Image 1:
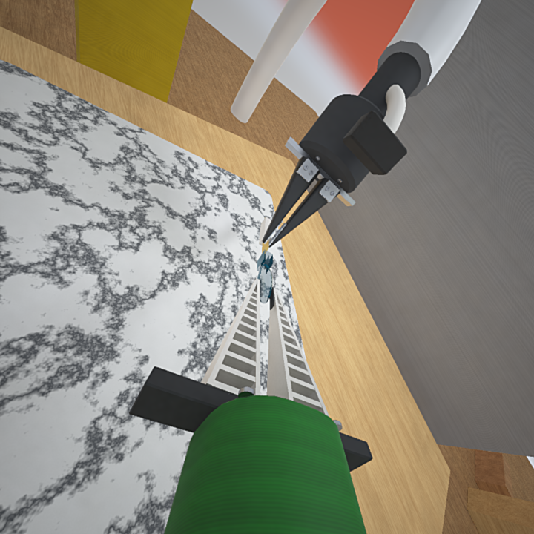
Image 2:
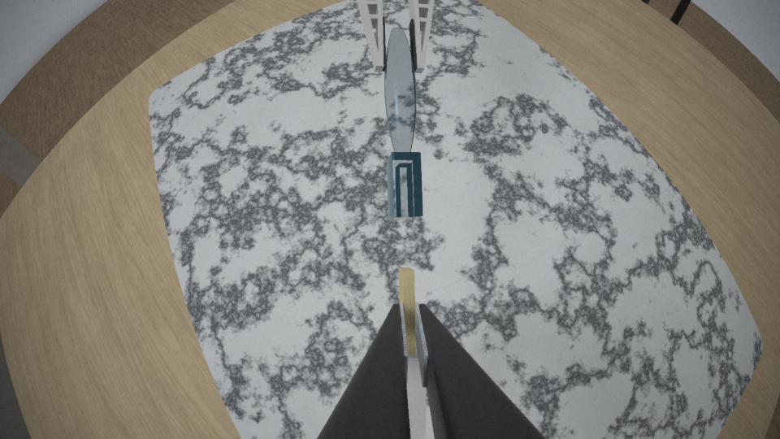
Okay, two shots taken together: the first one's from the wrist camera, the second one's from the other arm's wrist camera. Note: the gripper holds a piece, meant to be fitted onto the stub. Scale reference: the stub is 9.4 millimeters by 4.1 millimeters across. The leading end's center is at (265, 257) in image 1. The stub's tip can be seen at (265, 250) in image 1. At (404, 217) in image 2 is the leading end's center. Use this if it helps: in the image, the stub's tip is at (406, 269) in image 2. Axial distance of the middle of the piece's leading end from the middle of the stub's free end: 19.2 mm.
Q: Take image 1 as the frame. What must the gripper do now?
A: It's lined up and straight, so slide it straight on.

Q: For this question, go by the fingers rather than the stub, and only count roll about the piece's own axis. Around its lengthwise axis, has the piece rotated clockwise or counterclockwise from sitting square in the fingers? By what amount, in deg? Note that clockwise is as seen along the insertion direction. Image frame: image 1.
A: 0 degrees
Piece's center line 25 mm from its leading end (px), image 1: (264, 267)
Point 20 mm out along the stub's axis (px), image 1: (265, 257)
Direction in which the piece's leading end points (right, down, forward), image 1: [0.00, -0.44, 0.90]
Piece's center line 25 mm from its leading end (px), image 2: (402, 150)
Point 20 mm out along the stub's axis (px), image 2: (404, 215)
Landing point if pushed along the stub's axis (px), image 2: (406, 269)
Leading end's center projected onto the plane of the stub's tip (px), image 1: (265, 250)

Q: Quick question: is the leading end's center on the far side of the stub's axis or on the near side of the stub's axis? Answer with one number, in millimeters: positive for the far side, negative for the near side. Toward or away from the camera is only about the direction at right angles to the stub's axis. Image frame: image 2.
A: 0.0
